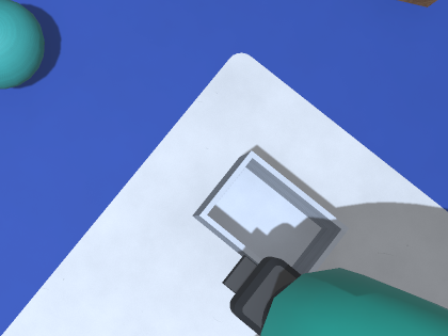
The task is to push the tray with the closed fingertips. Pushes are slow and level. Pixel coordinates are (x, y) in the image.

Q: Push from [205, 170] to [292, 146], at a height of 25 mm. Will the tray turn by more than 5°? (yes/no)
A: yes
